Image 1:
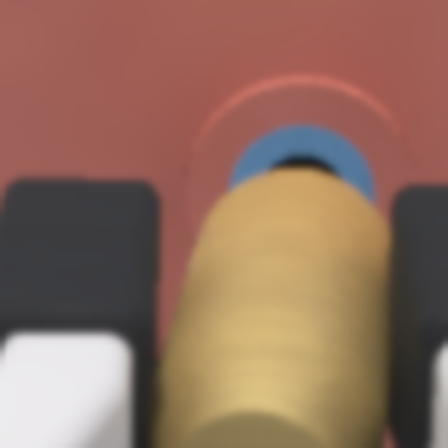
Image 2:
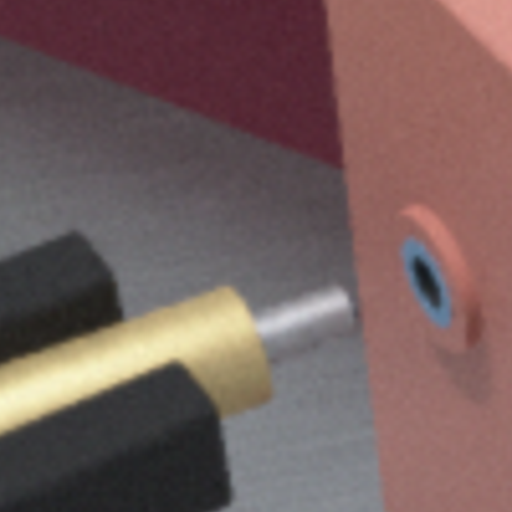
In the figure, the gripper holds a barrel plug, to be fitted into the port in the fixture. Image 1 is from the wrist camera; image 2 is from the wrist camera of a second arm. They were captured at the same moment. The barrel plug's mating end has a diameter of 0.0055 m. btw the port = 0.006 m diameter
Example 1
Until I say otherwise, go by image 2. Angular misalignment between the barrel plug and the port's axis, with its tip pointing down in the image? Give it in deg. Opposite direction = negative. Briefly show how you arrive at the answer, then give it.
Tip at (352, 306)
10 mm back along its center line: (257, 341)
If it were straight, that would be at (261, 346)
The difference has a component of 6.4 px up in the image
At about 10.09 px/mm, that's 6.4 / 10.09 = 0.6 mm
Its tail end leans asin(0.6 / 10) = 3° that way, so its tip points down in the image
Answer: 3
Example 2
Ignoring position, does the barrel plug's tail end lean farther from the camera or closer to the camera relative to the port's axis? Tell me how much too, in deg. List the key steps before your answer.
If it were straight, the barrel plug would be seen about 73° from end-on
It's seen about 76° from end-on
Its tail end leans 76 - 73 = 3° farther from the camera, so its tip points closer to the camera
Answer: 3 degrees farther
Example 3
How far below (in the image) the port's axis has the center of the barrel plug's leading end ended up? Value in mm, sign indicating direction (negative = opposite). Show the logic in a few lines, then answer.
Tip at (352, 306), port at (427, 282)
Gap along the axis ≈ 8.4 mm
Pushed straight in, it lands at (426, 274)
Its miss has a component of 8.2 px up in the image
Scale that way ≈ 9.73 px/mm
Offset = 8.2 / 9.73 = 0.8 mm
Answer: -0.8
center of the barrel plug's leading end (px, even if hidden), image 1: (304, 215)
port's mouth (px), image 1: (301, 195)
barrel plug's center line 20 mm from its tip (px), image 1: (286, 314)
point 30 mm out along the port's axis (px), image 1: (316, 344)
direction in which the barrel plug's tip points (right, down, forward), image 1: [0.08, -0.32, 0.94]
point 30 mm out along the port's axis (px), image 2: (153, 402)
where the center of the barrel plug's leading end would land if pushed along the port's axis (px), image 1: (300, 179)
